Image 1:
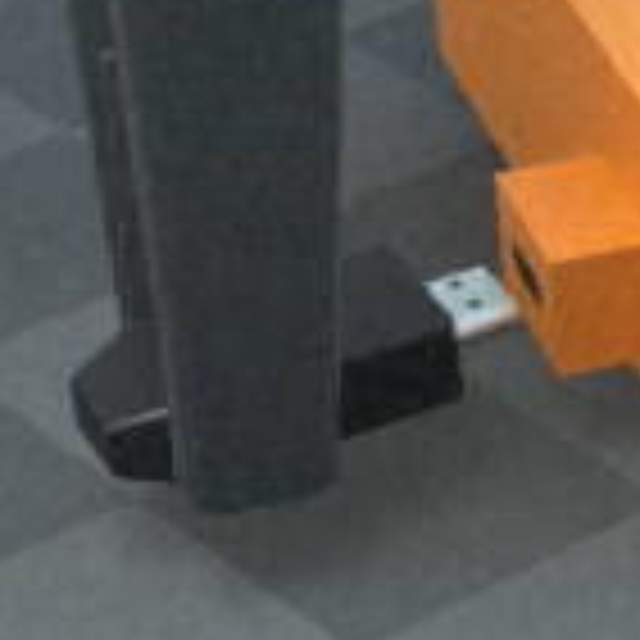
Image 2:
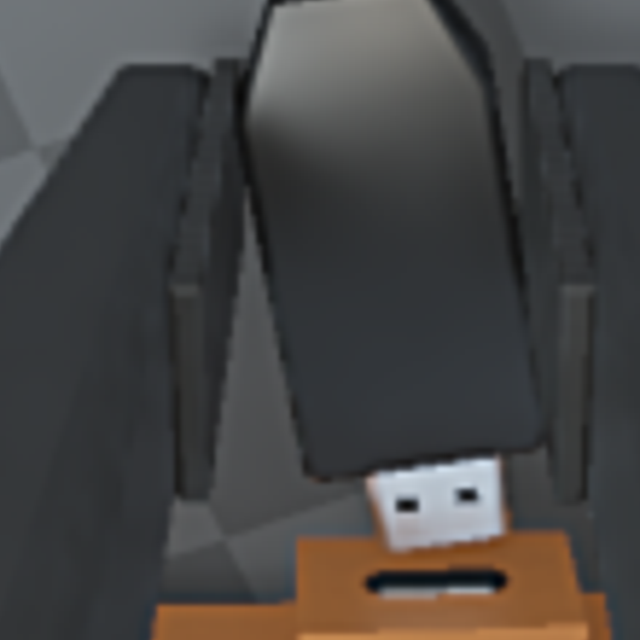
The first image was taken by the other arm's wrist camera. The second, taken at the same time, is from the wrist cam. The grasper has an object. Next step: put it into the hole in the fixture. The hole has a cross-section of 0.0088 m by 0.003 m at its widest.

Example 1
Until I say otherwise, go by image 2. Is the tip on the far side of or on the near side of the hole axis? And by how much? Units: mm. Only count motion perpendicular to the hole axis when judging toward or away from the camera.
far side, 2 mm

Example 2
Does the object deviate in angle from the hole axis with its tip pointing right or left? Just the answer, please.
right

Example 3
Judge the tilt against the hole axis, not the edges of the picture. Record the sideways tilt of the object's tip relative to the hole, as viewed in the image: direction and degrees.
Right, 9°

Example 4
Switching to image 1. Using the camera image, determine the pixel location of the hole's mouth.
x=526, y=274

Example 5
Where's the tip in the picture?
x=502, y=294

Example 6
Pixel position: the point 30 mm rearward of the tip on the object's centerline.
x=161, y=405

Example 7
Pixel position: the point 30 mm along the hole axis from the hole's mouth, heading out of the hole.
x=168, y=346

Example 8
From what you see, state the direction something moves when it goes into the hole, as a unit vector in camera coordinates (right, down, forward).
[0.91, -0.20, 0.38]

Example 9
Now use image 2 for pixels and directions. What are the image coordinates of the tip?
x=445, y=536

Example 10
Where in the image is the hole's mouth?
x=437, y=581

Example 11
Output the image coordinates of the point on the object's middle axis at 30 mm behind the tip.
x=363, y=80

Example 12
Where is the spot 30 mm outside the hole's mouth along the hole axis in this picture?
x=441, y=125

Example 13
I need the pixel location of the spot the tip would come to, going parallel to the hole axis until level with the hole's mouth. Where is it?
x=444, y=565

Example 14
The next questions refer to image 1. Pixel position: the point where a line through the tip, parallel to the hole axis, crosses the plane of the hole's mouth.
x=526, y=290
